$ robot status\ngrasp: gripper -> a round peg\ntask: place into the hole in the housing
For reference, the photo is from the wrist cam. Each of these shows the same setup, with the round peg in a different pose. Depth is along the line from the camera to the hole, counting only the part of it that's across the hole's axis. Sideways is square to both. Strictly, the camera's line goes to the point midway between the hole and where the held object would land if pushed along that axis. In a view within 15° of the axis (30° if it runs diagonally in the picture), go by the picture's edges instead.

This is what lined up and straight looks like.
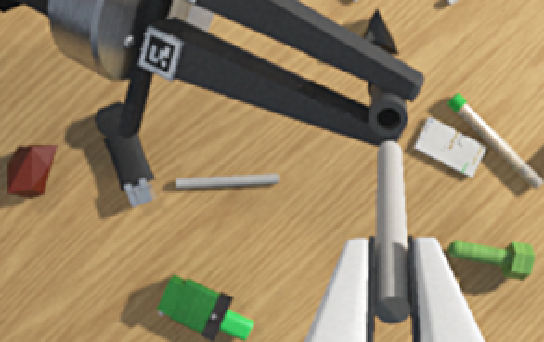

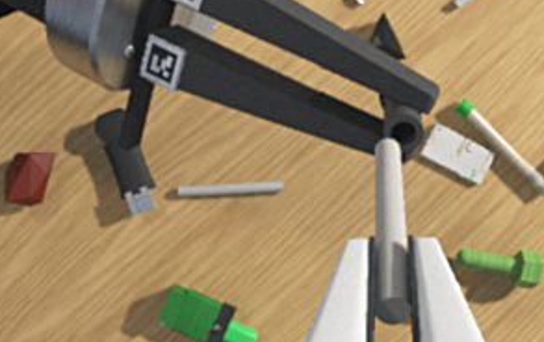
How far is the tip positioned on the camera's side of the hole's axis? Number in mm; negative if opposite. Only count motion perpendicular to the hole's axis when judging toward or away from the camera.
1
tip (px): (387, 149)
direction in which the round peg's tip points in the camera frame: [-0.02, -0.32, 0.95]

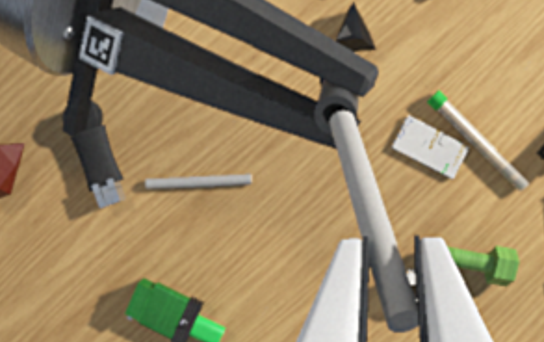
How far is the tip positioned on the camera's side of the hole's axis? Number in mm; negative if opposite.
3
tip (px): (342, 121)
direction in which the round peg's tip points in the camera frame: [-0.22, -0.48, 0.85]

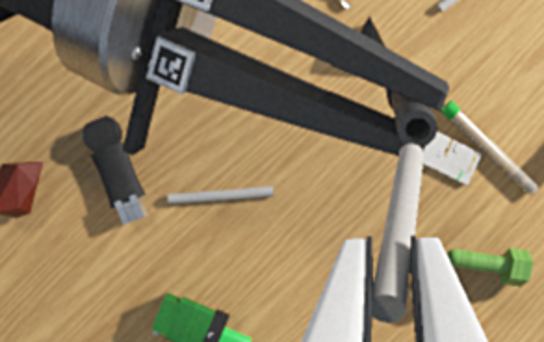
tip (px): (411, 155)
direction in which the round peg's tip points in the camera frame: [0.10, -0.29, 0.95]

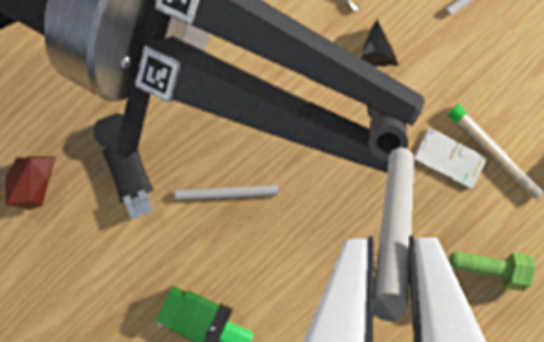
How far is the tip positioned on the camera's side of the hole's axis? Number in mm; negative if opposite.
4
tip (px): (401, 159)
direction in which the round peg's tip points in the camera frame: [0.05, -0.27, 0.96]

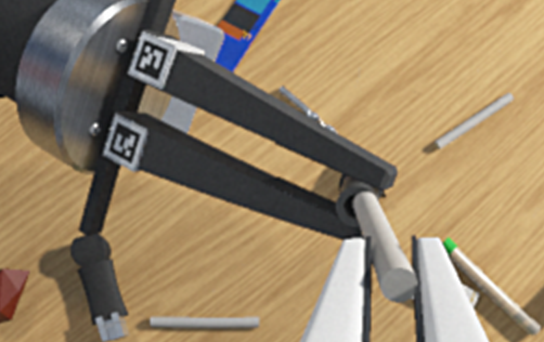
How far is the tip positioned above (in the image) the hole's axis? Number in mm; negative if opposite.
2
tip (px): (365, 203)
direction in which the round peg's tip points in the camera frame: [-0.12, -0.01, 0.99]

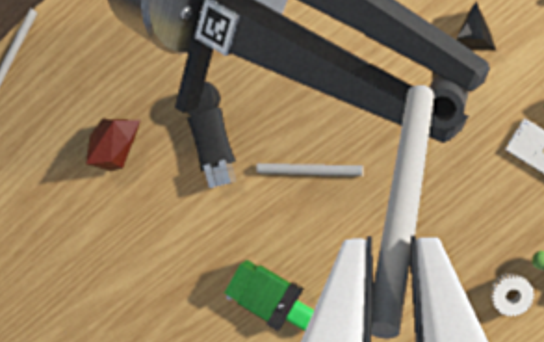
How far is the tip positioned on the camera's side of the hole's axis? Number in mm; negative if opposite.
7
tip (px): (420, 95)
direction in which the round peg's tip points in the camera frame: [0.14, -0.62, 0.77]

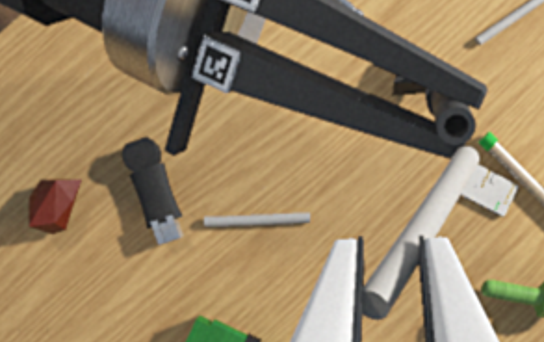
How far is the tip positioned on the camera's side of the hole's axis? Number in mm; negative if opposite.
-2
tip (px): (467, 157)
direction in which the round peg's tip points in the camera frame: [0.36, -0.28, 0.89]
